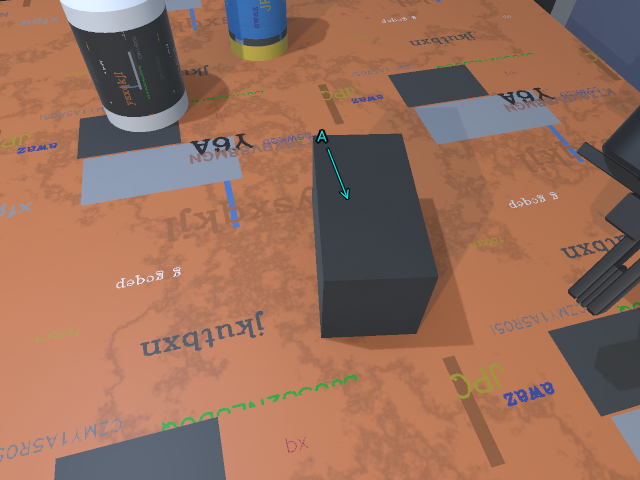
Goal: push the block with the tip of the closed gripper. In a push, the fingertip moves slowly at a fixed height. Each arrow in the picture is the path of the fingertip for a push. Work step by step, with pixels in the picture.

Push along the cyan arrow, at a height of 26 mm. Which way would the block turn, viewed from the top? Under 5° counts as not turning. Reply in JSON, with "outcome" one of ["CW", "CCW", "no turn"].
Center of mass: (363, 231)
Path: (328, 149) to (347, 198)
The line of the push goes through the center of mass.
That leaves almost no lever to turn it.
Answer: {"outcome": "no turn"}
